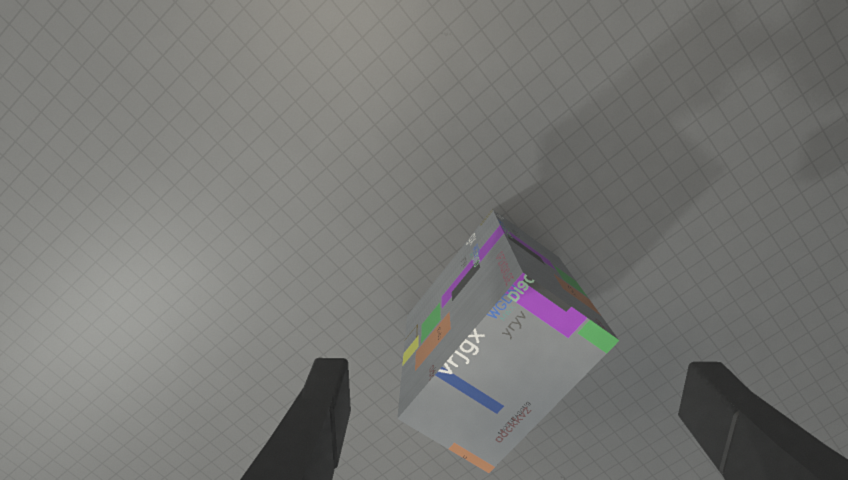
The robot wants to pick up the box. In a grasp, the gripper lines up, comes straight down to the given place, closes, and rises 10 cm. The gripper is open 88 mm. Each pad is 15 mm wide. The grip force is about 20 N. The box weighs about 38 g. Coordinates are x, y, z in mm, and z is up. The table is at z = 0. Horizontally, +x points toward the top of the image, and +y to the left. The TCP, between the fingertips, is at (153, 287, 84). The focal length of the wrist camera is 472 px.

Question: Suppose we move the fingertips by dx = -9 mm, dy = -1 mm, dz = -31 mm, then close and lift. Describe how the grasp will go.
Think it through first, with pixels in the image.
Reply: Open fingertips: (368, 350) and (632, 352)
Their height above the table: 52 mm
Way in: clear.
The fingers overlap it by 16 mm from their tips.
Width at the pads: 55 mm
Once gripped, the pads press on it about 10° from head-on.
Weight: about 38 g
Center of mass: (490, 325), 1 mm horizontally from the middle of where it's gripped
The pads can hold that.
Answer: It's held firmly, and lifts cleanly.

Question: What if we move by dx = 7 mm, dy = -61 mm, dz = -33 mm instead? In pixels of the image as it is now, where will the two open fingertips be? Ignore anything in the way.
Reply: (553, 305) and (826, 308)

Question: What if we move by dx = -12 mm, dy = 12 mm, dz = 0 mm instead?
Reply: (307, 423) and (629, 426)

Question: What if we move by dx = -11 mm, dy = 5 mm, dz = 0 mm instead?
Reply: (333, 419) and (655, 423)

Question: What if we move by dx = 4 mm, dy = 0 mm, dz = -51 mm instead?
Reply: (371, 290) and (613, 292)

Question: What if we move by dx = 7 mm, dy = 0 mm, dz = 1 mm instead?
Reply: (347, 364) and (690, 368)

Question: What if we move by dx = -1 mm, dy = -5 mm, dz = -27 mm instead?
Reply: (377, 337) and (653, 340)
